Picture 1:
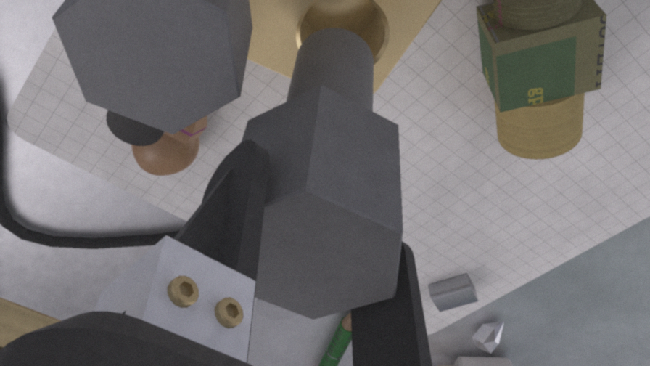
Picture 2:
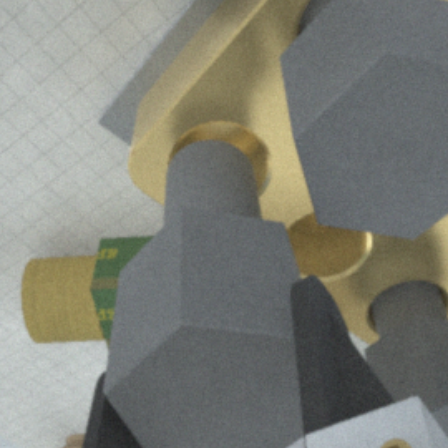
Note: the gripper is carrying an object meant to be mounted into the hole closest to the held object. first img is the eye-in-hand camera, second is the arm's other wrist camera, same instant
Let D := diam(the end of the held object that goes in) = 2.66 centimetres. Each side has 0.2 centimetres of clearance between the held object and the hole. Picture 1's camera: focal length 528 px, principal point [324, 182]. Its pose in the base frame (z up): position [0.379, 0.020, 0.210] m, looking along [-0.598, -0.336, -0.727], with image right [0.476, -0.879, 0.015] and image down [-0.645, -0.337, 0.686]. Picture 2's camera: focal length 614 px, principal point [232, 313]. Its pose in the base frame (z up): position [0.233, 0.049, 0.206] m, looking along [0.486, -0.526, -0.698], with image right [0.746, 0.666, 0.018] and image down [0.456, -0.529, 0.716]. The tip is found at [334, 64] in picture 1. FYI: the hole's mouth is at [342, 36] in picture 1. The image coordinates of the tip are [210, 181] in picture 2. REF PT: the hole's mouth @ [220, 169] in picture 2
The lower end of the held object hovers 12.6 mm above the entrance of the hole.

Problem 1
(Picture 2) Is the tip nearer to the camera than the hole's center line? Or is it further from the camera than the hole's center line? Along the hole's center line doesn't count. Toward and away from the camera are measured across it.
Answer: nearer
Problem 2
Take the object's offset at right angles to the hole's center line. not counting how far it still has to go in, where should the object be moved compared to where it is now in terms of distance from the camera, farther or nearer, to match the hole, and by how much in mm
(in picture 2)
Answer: farther, 4 mm
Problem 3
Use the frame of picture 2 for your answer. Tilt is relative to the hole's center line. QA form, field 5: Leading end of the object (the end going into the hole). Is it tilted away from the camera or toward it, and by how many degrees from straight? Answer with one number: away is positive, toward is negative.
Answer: 5°
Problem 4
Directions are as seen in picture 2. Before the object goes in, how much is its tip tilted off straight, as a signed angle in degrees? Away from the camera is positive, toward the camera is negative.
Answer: +5°
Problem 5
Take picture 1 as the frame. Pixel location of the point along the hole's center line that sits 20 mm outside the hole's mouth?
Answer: [345, 66]
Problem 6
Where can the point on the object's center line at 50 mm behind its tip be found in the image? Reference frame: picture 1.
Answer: [323, 157]
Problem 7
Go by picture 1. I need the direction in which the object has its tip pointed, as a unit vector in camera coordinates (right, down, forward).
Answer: [0.08, -0.67, 0.74]
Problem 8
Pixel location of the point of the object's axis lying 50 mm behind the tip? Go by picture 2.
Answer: [216, 286]
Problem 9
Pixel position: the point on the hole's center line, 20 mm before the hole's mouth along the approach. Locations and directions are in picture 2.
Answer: [220, 207]
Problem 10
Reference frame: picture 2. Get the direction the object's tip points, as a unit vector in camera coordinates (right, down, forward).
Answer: [-0.05, -0.65, 0.76]
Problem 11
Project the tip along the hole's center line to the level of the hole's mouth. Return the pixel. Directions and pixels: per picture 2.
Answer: [210, 158]
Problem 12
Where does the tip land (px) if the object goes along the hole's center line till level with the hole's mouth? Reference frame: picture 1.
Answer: [333, 45]
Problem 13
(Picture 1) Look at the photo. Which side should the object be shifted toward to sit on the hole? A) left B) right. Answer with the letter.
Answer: B
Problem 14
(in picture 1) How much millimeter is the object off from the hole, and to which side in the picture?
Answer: 3 mm to the left
